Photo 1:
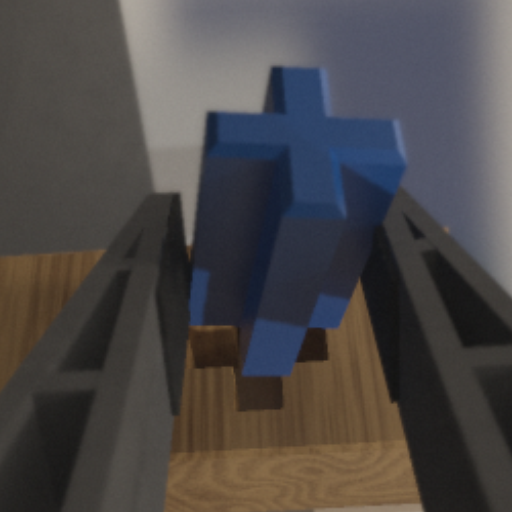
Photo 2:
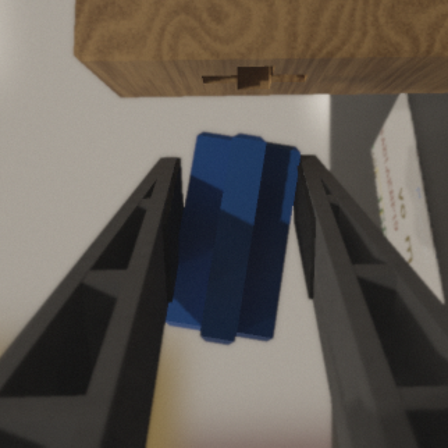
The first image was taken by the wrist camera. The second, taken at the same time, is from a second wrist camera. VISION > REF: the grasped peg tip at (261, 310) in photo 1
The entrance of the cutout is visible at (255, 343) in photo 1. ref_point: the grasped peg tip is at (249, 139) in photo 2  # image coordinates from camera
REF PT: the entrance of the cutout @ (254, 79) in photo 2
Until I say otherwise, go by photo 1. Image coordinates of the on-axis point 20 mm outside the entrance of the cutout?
(248, 281)
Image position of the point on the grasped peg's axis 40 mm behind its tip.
(306, 136)
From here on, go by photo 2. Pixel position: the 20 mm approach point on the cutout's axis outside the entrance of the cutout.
(256, 166)
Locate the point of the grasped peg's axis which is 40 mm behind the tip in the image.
(219, 326)
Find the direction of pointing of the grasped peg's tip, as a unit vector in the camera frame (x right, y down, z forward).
[0.16, -0.97, 0.16]
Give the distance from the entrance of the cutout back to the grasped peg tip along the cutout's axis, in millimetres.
14.1 mm
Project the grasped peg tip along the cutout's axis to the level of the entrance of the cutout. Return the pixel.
(248, 77)
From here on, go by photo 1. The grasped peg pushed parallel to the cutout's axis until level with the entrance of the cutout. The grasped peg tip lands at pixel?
(265, 351)
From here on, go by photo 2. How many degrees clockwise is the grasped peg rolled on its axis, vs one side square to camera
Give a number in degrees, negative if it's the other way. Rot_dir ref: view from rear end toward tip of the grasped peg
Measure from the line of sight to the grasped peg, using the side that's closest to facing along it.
0
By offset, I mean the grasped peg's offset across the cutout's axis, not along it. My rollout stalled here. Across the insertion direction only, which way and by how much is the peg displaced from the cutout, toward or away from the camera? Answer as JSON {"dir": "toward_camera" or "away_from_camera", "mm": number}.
{"dir": "toward_camera", "mm": 1.7}
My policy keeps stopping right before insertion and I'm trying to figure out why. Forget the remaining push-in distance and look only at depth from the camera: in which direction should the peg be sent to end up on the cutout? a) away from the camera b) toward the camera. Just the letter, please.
a
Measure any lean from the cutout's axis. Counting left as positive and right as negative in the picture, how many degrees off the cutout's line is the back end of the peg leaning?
10°
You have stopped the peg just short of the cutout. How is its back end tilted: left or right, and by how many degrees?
Left, 10°
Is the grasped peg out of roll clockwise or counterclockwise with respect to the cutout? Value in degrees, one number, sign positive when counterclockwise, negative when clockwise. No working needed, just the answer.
0
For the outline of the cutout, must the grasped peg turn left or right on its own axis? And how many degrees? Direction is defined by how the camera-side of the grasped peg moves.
0 degrees
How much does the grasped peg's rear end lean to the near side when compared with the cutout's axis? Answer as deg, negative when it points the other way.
0
